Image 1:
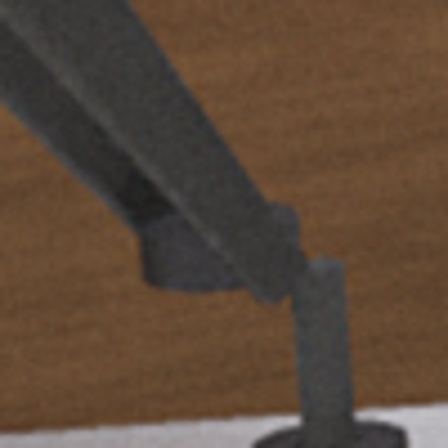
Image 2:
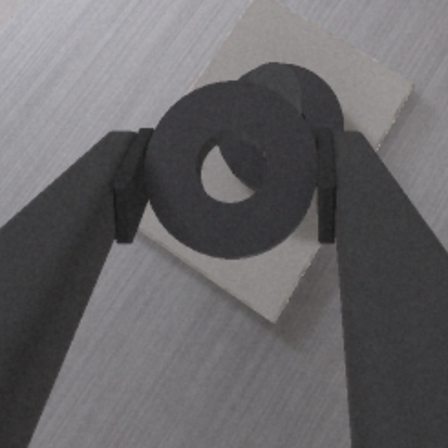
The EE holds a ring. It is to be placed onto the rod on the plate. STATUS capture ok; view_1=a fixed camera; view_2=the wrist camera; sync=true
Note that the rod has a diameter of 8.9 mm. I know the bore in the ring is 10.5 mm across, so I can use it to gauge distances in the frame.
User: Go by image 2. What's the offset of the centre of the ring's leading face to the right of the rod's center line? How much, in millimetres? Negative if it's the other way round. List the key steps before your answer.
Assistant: Lower end at (234, 173), rod at (273, 88)
Gap along the axis ≈ 0.6 mm
Pushed straight on, it lands at (235, 173)
Its miss has a component of 36.0 px to the left
Scale that way ≈ 6.21 px/mm
Offset = 36.0 / 6.21 = 5.8 mm
Final answer: -5.8
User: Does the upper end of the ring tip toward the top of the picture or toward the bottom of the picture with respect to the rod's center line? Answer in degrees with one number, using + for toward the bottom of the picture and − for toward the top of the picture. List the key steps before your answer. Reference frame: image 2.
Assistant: Lower end at (234, 173)
10 mm back along its center line: (230, 164)
If it were straight, that would be at (228, 163)
The difference has a component of 1.0 px toward the bottom of the picture
At about 6.98 px/mm, that's 1.0 / 6.98 = 0.1 mm
Its upper end leans asin(0.1 / 10) = 1° that way, so its lower end points toward the top of the picture
Final answer: +1
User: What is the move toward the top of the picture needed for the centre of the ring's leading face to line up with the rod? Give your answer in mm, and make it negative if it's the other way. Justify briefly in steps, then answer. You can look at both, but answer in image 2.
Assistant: Lower end at (234, 173), rod at (273, 88)
Gap along the axis ≈ 0.6 mm
Pushed straight on, it lands at (235, 173)
Its miss has a component of 85.6 px toward the bottom of the picture
Scale that way ≈ 6.21 px/mm
Offset = 85.6 / 6.21 = 13.8 mm
Final answer: +13.8
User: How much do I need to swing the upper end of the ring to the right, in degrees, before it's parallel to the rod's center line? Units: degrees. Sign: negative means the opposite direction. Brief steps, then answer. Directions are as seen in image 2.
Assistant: Lower end at (234, 173)
10 mm back along its center line: (230, 164)
If it were straight, that would be at (228, 163)
The difference has a component of 2.1 px to the right
At about 6.86 px/mm, that's 2.1 / 6.86 = 0.3 mm
Its upper end leans asin(0.3 / 10) = 2° that way, so its lower end points to the left
Final answer: -2
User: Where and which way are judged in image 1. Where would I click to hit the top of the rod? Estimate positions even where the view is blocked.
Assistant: (316, 265)
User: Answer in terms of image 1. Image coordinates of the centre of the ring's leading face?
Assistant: (222, 271)
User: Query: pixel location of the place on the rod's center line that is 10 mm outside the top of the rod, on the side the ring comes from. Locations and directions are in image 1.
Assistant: (311, 205)
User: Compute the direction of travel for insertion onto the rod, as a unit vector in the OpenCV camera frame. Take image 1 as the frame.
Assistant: [0.03, 0.98, 0.21]
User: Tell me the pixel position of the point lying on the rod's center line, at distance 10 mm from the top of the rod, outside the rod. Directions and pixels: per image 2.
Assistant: (270, 72)
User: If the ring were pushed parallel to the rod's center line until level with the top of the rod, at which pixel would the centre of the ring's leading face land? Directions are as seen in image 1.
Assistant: (222, 274)
